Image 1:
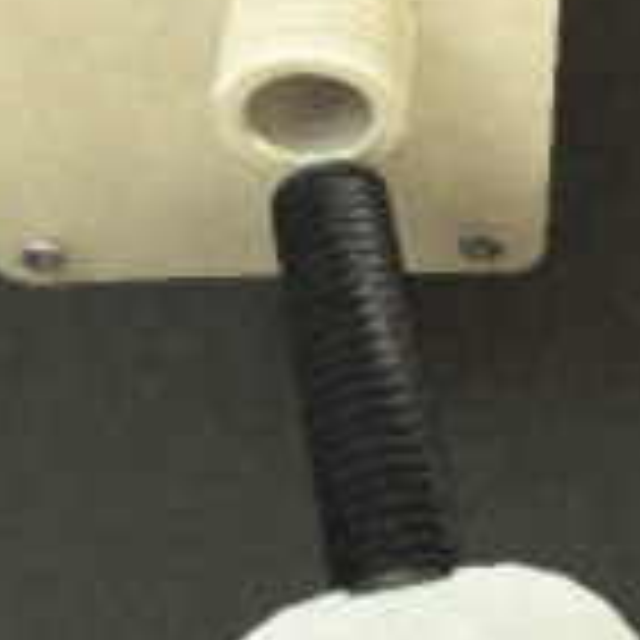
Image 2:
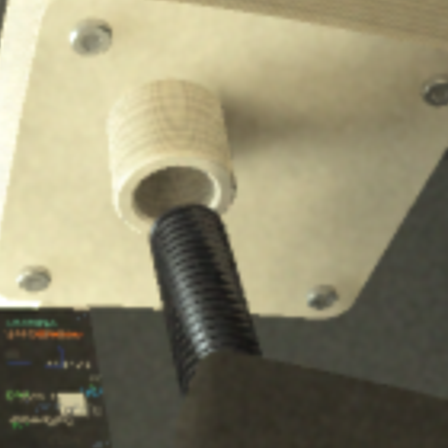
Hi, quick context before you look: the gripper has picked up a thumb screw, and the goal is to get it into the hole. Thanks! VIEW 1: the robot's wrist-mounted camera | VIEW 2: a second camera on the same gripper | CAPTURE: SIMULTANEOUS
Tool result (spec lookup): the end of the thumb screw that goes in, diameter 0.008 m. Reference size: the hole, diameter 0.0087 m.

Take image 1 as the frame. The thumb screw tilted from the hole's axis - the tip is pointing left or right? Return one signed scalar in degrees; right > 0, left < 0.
-11
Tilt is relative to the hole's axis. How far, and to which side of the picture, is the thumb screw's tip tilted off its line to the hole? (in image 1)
11° to the left
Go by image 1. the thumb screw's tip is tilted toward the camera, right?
no
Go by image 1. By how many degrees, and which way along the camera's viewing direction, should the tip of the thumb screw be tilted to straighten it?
3° toward the camera
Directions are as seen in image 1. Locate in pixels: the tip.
[328, 196]
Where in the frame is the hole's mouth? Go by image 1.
[309, 120]
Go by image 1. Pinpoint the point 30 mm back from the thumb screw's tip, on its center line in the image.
[403, 606]
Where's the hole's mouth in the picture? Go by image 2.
[175, 197]
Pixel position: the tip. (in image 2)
[186, 232]
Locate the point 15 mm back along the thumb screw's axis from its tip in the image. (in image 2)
[210, 327]
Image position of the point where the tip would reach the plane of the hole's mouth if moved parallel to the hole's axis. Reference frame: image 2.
[179, 186]
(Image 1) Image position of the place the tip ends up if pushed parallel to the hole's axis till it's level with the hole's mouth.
[335, 119]
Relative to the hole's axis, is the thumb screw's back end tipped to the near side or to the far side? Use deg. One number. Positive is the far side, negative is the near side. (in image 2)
-11
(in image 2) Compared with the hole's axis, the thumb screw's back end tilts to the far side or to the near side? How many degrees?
near side, 11°
